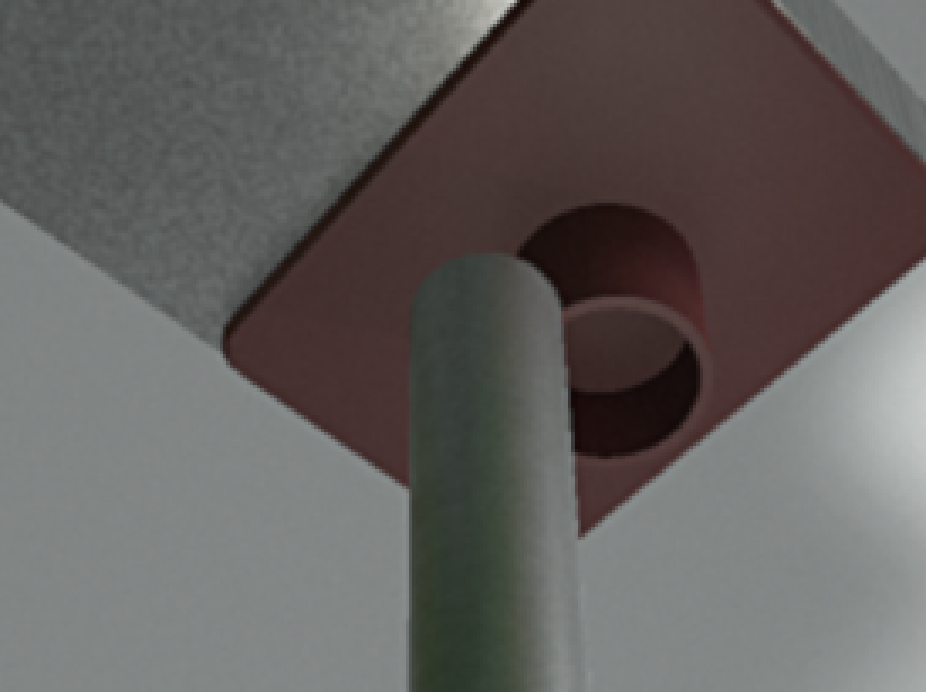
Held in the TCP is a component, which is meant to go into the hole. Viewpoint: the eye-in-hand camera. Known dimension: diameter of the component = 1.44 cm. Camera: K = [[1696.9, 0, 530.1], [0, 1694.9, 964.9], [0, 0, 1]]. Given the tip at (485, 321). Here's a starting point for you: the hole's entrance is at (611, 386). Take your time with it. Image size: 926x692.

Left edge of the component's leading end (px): (410, 327)
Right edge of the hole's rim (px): (701, 379)
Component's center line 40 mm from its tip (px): (496, 625)
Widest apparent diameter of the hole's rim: 180 px
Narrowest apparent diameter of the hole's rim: 149 px
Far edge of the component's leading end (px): (492, 384)
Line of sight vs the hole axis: 37.6°
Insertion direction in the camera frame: [-0.04, -0.83, 0.56]
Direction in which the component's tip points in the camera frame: [-0.04, -0.83, 0.56]
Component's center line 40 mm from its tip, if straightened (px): (496, 625)
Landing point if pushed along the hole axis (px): (484, 283)
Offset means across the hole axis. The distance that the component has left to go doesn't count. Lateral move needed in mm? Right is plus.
12.0 mm
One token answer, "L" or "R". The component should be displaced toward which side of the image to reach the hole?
R
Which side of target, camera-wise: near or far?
Near.
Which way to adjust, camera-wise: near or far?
Far.
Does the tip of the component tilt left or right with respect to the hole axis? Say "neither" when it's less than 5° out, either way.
neither
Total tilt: 0.0°
